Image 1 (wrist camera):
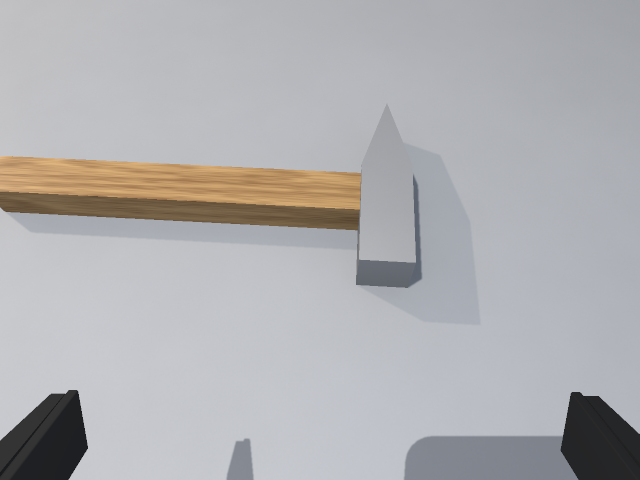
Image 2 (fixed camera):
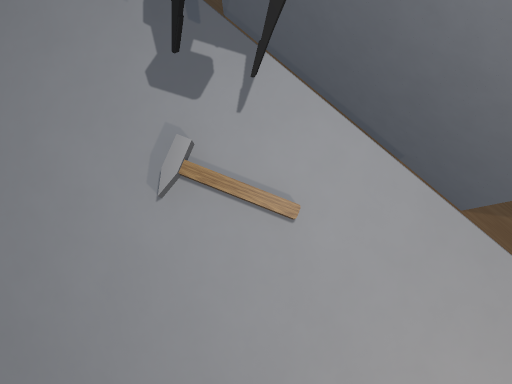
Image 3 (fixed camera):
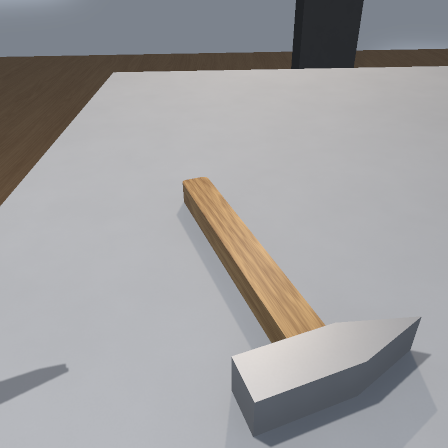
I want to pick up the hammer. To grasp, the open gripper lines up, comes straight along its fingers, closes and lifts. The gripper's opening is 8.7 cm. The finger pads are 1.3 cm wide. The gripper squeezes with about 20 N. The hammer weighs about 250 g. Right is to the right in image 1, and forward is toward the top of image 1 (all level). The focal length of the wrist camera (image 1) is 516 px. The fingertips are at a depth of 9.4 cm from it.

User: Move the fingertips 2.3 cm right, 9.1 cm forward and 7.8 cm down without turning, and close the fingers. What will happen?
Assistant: It's held firmly, and lifts cleanly.

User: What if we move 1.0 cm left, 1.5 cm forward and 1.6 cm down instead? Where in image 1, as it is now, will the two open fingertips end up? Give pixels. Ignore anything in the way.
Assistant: (86, 365) and (476, 366)

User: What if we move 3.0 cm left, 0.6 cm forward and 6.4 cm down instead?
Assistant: (74, 446) and (371, 447)

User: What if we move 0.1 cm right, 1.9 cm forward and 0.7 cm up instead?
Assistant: (96, 308) and (557, 310)

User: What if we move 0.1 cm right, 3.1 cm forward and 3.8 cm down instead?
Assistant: (169, 333) and (486, 334)
